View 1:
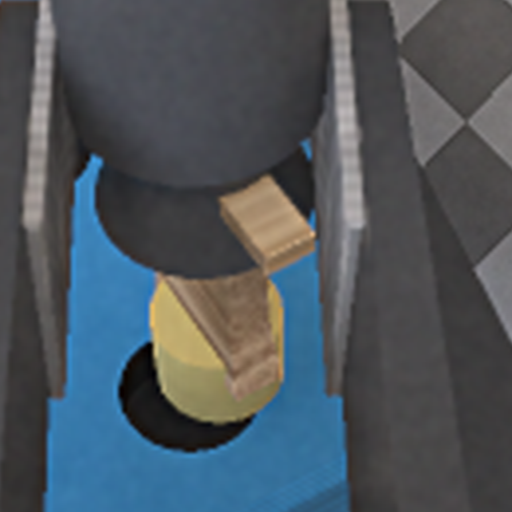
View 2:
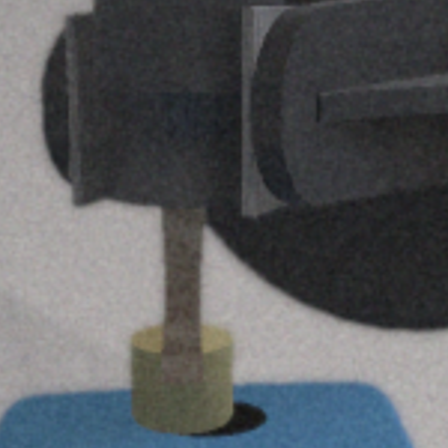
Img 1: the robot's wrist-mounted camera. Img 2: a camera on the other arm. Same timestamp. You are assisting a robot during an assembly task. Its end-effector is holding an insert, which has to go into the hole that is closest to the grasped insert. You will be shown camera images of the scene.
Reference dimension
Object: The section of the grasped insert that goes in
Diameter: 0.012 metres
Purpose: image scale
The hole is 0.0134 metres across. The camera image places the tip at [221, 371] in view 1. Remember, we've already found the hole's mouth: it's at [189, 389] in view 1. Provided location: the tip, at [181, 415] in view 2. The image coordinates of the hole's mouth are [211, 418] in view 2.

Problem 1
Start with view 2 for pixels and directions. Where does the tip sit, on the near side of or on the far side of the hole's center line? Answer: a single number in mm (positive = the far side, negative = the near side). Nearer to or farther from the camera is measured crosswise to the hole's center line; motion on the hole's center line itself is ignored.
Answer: -0.1
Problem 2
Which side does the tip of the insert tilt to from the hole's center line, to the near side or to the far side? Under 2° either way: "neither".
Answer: far side
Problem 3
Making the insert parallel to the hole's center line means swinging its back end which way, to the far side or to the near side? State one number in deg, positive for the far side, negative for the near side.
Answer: 2.6
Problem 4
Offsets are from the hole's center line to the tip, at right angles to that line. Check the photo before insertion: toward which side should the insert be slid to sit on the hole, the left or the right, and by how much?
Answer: The right, 3.4 mm
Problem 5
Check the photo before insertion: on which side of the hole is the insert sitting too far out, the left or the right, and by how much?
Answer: The left, 3.4 mm
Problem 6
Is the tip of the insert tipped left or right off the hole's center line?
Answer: left
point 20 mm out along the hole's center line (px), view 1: [187, 267]
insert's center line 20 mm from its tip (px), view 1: [209, 242]
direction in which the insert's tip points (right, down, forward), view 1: [-0.02, 0.66, 0.75]
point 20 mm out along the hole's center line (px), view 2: [207, 254]
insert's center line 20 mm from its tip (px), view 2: [182, 253]
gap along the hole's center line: 0.5 mm
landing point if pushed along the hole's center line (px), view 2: [182, 419]
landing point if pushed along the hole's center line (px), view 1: [221, 373]
